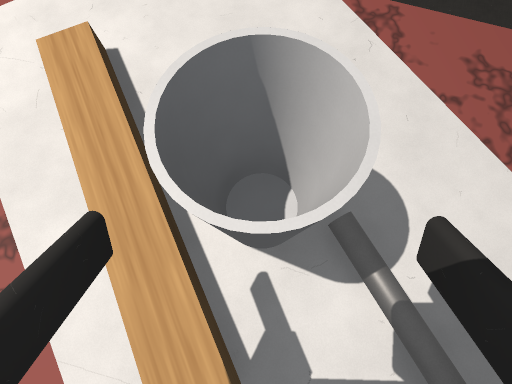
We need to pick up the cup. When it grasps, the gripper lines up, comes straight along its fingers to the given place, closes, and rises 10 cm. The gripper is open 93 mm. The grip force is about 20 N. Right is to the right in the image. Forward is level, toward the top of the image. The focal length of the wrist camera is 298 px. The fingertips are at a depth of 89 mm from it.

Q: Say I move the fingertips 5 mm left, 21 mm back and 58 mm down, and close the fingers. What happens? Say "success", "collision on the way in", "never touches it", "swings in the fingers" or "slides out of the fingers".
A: never touches it

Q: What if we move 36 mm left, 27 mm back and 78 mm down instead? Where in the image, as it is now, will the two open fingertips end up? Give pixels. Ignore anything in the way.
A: [105, 314] and [283, 318]

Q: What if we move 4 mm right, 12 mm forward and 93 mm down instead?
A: [192, 244] and [346, 247]

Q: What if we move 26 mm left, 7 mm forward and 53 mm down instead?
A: [112, 240] and [306, 244]

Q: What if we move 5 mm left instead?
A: [94, 234] and [404, 240]

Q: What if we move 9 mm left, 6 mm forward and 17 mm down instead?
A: [110, 228] and [368, 233]

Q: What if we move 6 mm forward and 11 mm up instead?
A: [94, 207] and [438, 212]

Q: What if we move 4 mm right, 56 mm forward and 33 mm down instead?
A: [171, 128] and [371, 130]
